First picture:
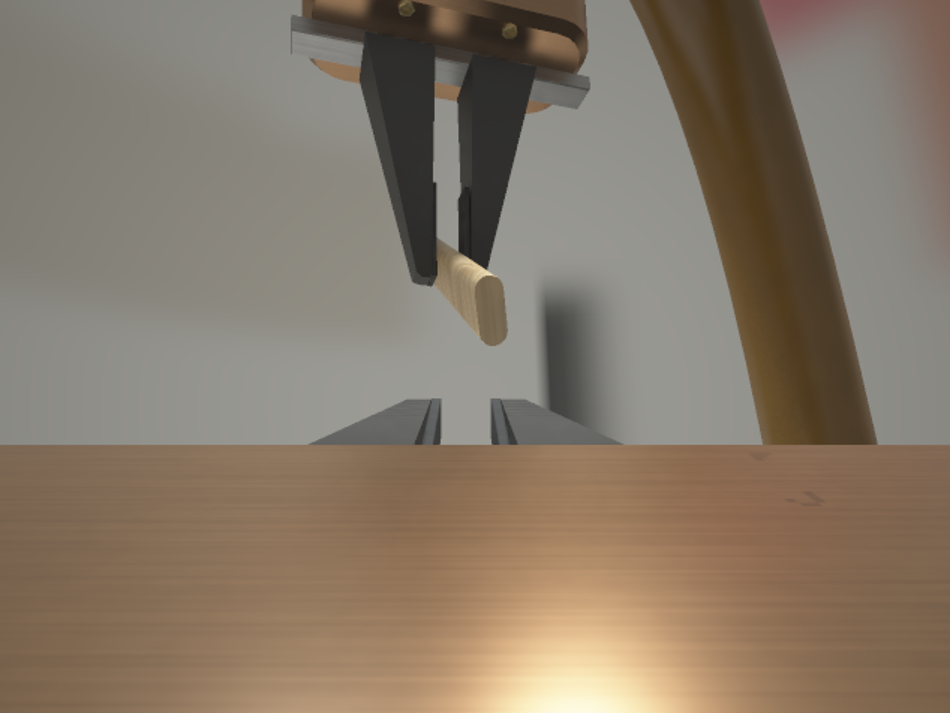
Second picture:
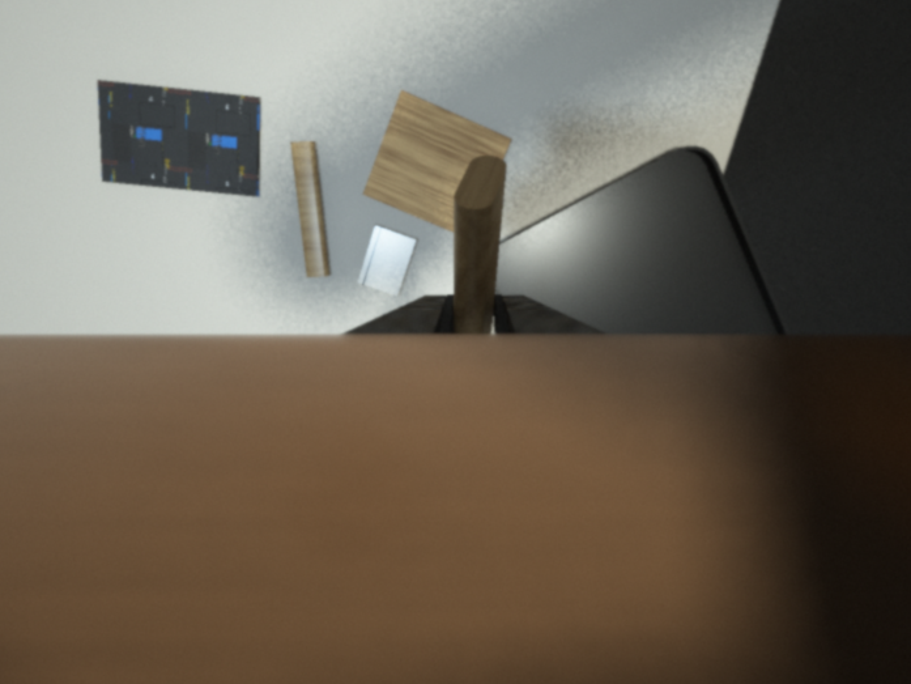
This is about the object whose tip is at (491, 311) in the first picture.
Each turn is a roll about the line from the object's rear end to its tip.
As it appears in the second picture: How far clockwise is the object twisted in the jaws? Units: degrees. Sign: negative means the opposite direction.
15

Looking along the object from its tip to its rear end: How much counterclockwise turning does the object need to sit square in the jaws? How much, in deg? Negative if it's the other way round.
-15

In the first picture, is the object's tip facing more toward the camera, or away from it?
Toward

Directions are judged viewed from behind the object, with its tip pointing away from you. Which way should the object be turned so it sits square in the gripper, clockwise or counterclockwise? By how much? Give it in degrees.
15 deg counterclockwise
